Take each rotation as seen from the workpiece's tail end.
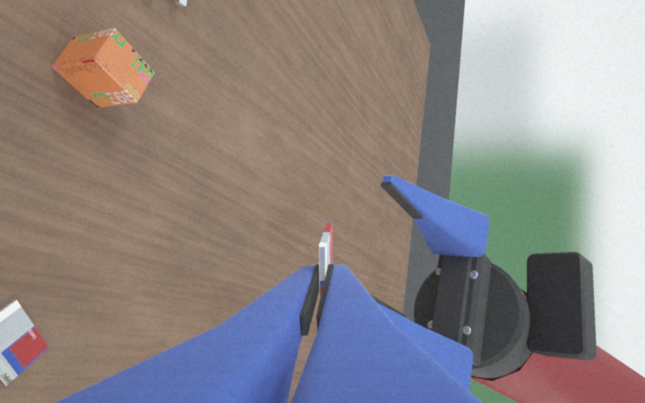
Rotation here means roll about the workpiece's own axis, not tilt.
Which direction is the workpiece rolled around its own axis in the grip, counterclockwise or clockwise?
clockwise

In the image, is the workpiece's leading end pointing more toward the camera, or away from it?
away
